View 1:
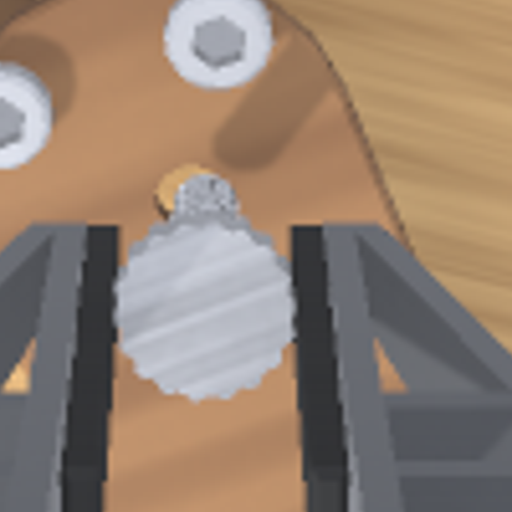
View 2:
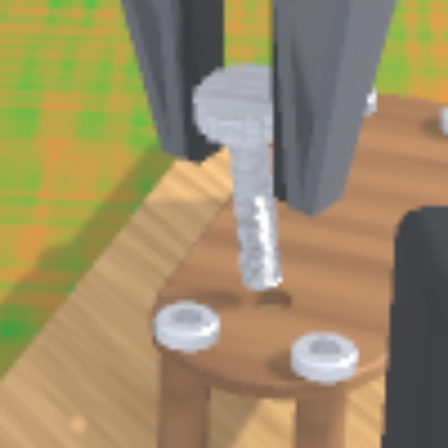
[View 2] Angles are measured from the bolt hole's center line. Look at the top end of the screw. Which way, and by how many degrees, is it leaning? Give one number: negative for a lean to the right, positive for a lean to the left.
+7°

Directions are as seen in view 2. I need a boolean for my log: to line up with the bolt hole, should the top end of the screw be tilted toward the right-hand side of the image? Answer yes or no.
yes

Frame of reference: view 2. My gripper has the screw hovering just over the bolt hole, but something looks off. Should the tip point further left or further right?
Further left.

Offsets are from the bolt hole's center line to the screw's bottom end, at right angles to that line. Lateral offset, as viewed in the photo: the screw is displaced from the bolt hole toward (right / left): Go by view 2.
Left

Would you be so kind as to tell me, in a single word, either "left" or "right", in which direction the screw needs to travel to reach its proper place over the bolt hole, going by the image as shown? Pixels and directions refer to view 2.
right

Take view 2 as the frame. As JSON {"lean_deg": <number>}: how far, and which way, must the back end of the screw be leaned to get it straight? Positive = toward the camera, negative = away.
{"lean_deg": -9}
